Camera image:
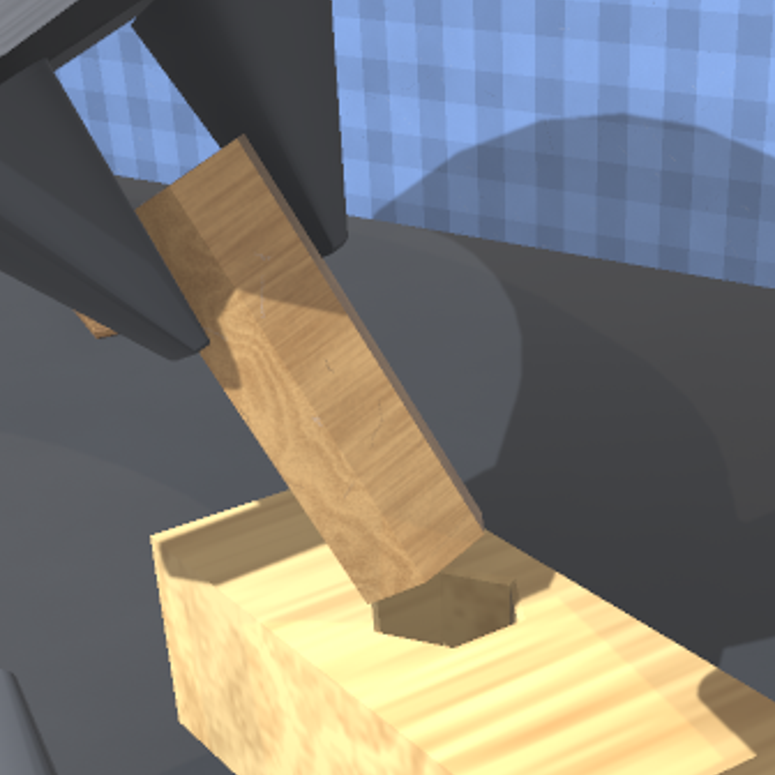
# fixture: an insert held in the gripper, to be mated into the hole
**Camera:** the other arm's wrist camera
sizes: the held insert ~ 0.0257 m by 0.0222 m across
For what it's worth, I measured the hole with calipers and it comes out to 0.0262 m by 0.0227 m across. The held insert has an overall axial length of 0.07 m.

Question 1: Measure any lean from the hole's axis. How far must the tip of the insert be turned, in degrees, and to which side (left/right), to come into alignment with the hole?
29 degrees, left
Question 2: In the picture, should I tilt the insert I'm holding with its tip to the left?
Yes
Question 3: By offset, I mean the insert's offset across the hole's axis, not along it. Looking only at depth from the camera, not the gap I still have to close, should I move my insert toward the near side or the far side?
Toward the near side.
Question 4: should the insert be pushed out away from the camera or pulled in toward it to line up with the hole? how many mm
pulled in toward the camera, 2 mm
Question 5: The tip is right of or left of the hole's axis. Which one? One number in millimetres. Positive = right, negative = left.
-3
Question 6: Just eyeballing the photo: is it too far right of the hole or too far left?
It's too far left.
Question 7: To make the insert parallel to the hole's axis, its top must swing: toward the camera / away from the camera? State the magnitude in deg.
toward, 11°
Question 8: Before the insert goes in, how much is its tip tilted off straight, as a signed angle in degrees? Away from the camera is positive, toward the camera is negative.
-11°
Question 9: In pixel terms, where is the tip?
[425, 558]
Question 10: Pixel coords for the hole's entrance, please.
[446, 604]
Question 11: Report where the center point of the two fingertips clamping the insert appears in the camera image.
[260, 302]
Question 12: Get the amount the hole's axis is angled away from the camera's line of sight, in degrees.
61°
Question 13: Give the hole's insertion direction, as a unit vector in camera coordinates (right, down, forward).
[0.06, 0.81, 0.58]
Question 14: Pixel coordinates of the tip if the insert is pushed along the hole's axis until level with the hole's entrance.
[427, 598]
